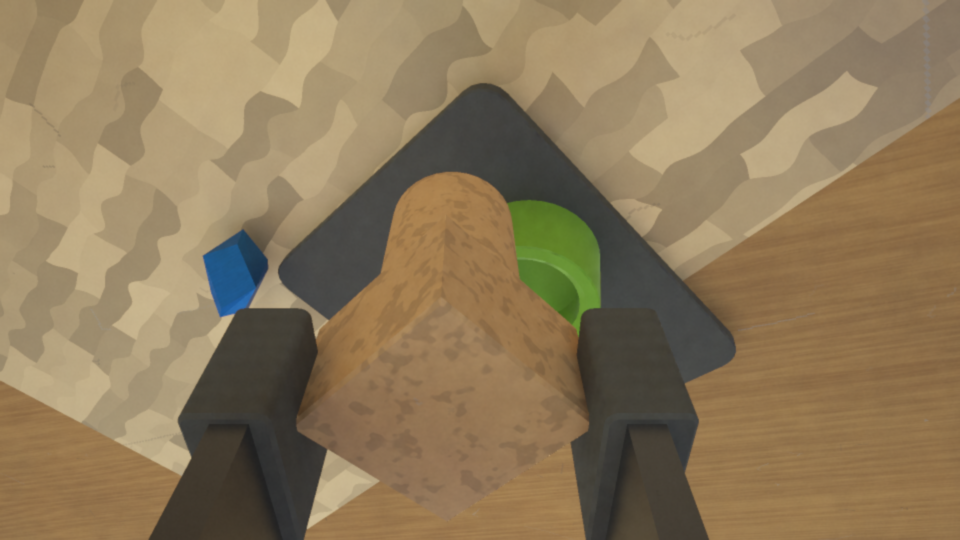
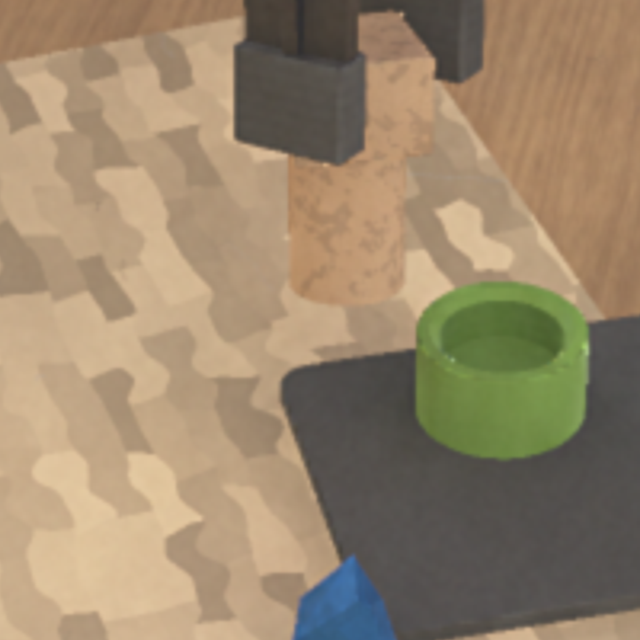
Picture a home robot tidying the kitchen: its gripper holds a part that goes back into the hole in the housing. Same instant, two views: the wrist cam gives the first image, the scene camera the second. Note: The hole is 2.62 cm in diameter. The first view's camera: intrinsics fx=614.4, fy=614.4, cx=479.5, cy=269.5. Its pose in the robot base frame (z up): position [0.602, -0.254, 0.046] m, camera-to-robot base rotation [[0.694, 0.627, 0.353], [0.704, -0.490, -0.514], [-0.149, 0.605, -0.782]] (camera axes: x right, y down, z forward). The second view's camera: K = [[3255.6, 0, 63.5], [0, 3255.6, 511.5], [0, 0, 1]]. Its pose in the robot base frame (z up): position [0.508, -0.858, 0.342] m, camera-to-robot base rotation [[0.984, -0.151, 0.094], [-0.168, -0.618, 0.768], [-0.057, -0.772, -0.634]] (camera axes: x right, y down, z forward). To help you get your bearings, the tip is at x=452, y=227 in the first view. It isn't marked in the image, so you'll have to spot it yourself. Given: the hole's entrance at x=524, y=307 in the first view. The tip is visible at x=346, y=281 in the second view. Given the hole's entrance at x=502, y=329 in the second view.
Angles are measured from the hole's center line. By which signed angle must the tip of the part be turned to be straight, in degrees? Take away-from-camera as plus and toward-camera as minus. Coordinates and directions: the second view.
+10.9°
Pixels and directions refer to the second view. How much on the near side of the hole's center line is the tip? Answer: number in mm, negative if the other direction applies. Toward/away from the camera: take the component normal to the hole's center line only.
-1
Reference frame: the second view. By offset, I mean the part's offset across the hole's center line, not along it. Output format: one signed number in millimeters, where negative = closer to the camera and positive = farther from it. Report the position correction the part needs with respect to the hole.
-1
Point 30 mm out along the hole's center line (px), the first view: x=510, y=404
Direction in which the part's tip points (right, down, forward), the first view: [-0.02, -0.54, 0.84]
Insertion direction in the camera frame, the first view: [0.15, -0.61, 0.78]
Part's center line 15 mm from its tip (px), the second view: x=346, y=215
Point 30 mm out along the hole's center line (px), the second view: x=506, y=210
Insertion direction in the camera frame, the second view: [0.06, 0.77, 0.63]
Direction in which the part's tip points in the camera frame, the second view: [0.04, 0.88, 0.48]
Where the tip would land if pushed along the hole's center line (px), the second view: x=346, y=324
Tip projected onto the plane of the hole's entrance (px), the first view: x=462, y=199
